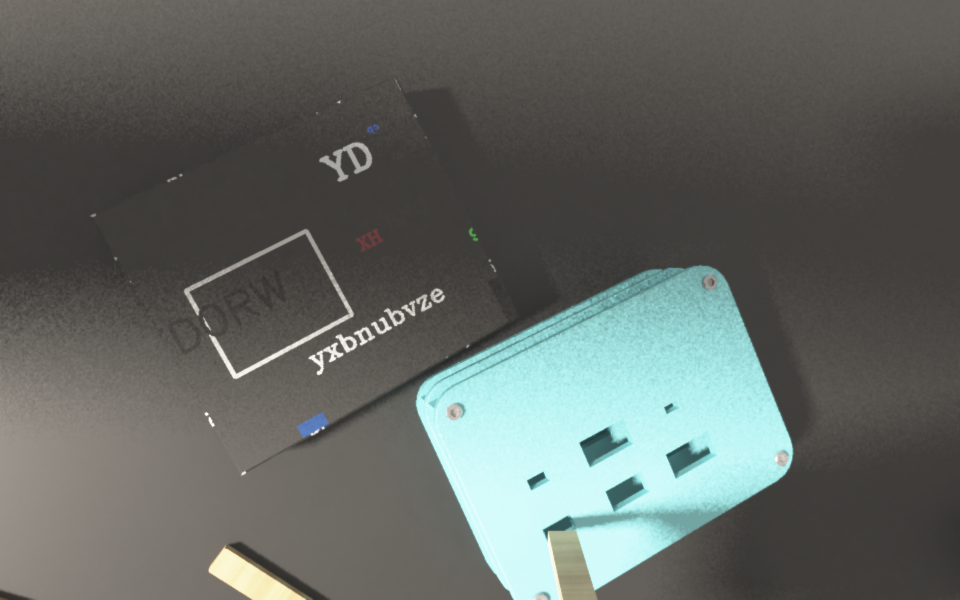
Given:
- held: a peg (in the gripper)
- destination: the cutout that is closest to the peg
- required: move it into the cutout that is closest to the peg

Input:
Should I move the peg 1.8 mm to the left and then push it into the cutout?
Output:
No. That move goes the wrong way. Swing the peg's rear end 14 degrees to the right and 8 degrees toward the top of the picture, pivoting on its tip. Turn it 23 degrees anticlockwise, as seen from its rear end. Move the peg 1.8 mm to the right. Then push it straight in.
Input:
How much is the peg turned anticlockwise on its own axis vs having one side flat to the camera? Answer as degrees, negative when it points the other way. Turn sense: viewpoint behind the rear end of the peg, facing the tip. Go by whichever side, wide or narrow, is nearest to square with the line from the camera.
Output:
-13
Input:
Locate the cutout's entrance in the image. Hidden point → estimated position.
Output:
[560, 529]
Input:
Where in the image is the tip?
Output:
[562, 536]
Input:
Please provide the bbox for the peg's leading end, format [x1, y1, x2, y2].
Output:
[547, 529, 576, 543]
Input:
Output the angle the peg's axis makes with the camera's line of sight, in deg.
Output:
27
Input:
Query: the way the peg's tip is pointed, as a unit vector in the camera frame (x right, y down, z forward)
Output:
[-0.01, -0.14, 0.99]
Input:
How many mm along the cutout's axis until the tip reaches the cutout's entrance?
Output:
6.0 mm
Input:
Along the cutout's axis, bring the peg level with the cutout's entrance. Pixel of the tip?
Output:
[553, 529]
